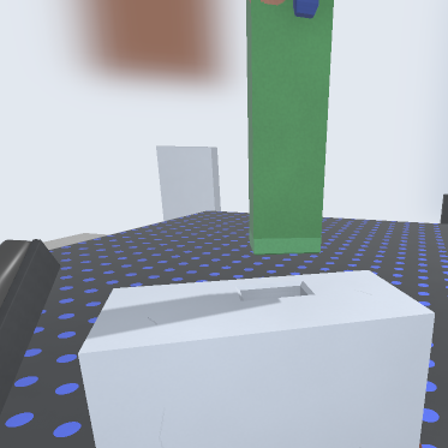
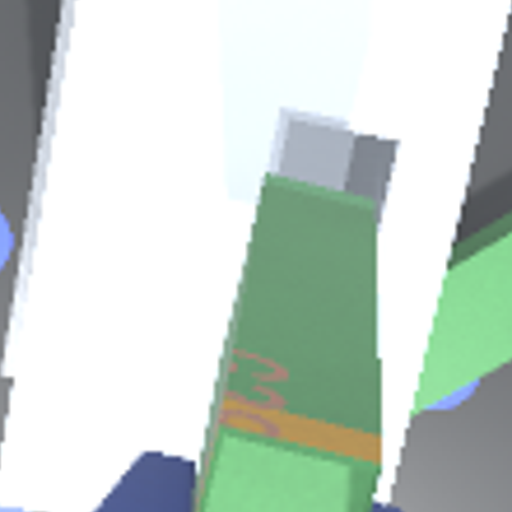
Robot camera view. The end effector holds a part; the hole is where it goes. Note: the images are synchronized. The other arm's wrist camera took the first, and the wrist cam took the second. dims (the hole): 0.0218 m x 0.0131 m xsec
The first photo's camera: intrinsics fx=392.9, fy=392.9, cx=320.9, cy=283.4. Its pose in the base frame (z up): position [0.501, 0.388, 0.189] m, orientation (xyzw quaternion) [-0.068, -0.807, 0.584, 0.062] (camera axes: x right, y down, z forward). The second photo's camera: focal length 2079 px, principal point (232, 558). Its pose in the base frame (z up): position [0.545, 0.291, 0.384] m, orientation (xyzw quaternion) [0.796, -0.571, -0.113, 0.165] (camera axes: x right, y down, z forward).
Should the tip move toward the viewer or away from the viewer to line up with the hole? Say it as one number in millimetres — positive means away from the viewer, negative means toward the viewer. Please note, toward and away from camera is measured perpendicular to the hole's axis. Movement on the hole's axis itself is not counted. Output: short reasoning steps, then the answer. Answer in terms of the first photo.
The first photo: tip at (284, 249), hole at (274, 290)
The second photo: tip at (296, 276), hole at (324, 223)
Let g be the gap along the axis, d the offset away from the first photo's camera, and s the offset to the right in the first photo
s ≈ 3.5 mm
In the first photo it looks 13.3 mm out along the axis: 0.95 g + 0.33 d = 13.3
In the second photo it looks -4.2 mm across the axis (right is positive): 0.81 d - 0.58 s = -4.2
Solving: g = 14.9 mm, d = -2.7 mm
Answer: 2.7
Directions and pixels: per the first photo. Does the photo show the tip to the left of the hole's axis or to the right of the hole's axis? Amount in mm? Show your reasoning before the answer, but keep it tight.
Tip at (284, 249), hole at (274, 290)
Gap along the axis ≈ 15.0 mm
Pushed straight in, it lands at (284, 292)
Its miss has a component of 10.4 px to the right
Scale that way ≈ 2.96 px/mm
Offset = 10.4 / 2.96 = 3.5 mm
Answer: right, 3.5 mm
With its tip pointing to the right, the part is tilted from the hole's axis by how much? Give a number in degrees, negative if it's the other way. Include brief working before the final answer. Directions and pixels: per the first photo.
Tip at (284, 249)
50 mm back along its center line: (287, 76)
If it were straight, that would be at (282, 78)
The difference has a component of 4.4 px to the right
At about 3.55 px/mm, that's 4.4 / 3.55 = 1.2 mm
Its rear end leans asin(1.2 / 50) = 1° that way, so its tip points to the left
Answer: -1
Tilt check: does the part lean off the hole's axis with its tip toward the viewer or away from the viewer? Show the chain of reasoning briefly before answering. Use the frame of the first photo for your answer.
Tip at (284, 249)
50 mm back along its center line: (287, 76)
If it were straight, that would be at (282, 78)
The difference has a component of 1.9 px toward the viewer
At about 0.66 px/mm, that's 1.9 / 0.66 = 2.9 mm
Its rear end leans asin(2.9 / 50) = 3° that way, so its tip points away from the viewer
Answer: away
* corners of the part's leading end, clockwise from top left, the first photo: (251, 245), (309, 243), (318, 253), (255, 255)
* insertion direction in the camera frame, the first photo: [-0.02, 0.95, 0.31]
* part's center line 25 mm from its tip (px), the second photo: (290, 342)
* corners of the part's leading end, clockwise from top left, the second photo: (269, 177), (368, 202), (323, 371), (226, 347)
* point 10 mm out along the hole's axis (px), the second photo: (329, 245)
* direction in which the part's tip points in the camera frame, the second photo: [0.05, -0.39, 0.92]
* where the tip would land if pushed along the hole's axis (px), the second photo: (292, 242)
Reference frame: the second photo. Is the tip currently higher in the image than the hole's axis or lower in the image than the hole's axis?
lower
